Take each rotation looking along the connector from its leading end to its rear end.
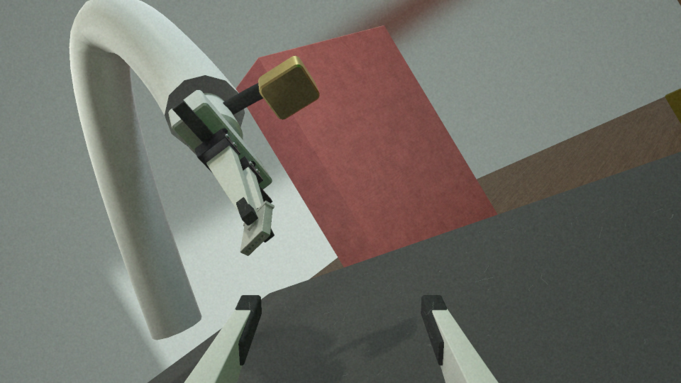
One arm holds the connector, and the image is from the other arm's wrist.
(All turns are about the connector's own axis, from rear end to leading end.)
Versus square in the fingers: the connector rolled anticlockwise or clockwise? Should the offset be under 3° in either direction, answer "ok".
Anticlockwise
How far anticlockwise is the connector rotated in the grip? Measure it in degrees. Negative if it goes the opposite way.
20
